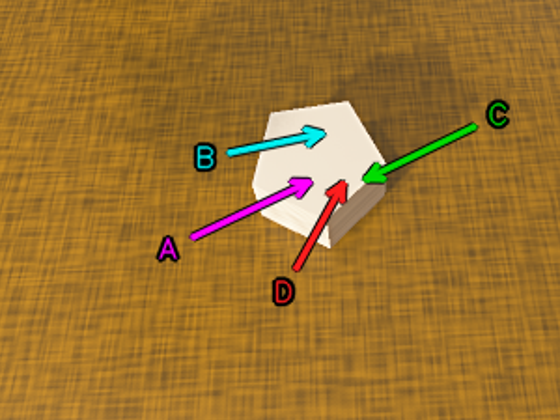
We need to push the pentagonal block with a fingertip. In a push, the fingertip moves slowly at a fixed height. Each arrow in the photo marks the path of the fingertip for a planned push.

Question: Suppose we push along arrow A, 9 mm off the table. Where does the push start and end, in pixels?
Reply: From [193, 237] to [308, 182]

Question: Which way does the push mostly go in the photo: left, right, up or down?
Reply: right

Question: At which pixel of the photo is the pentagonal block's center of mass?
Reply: [319, 171]

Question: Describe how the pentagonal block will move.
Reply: It slides along with almost no turn.
